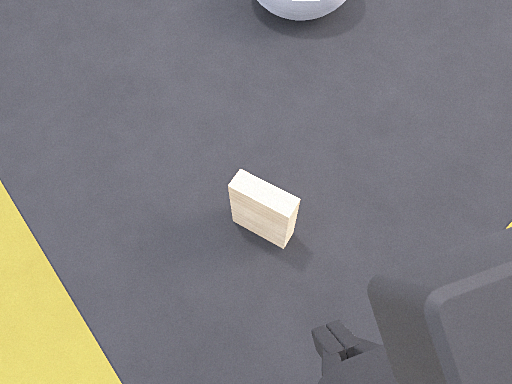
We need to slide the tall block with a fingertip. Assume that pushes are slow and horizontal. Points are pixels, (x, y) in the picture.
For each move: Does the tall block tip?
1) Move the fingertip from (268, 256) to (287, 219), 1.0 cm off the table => No.
